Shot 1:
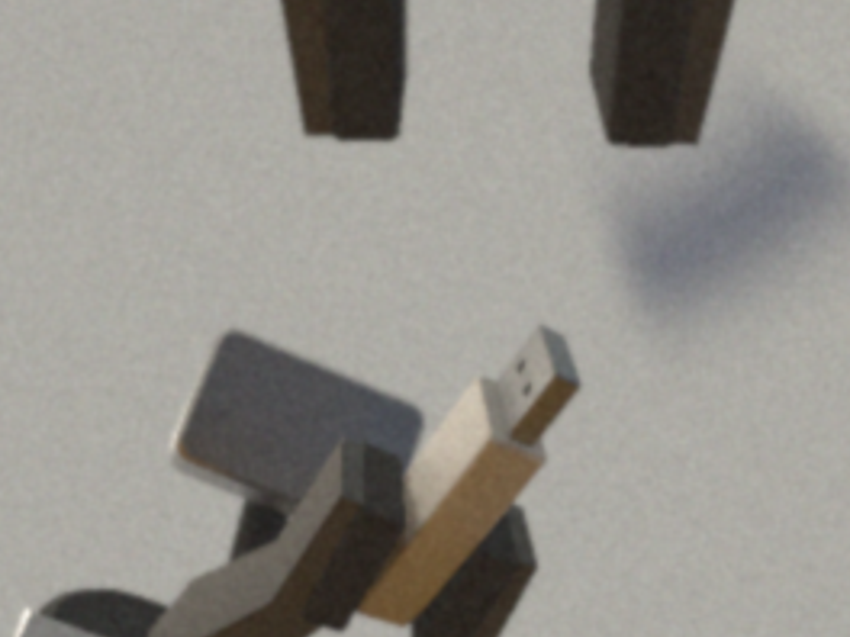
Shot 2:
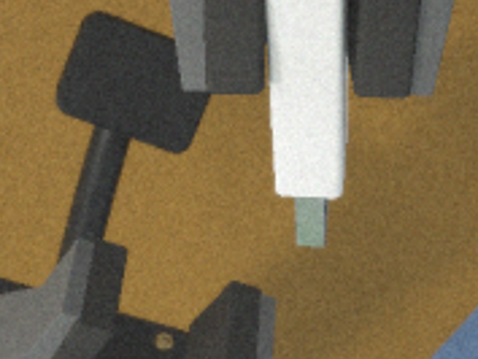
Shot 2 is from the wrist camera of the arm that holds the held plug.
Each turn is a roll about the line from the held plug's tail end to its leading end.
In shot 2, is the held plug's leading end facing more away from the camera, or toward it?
away

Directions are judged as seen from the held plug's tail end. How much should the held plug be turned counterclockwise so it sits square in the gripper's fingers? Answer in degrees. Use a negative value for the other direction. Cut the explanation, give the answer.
6

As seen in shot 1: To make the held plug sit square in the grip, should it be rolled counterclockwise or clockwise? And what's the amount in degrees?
clockwise, 6°
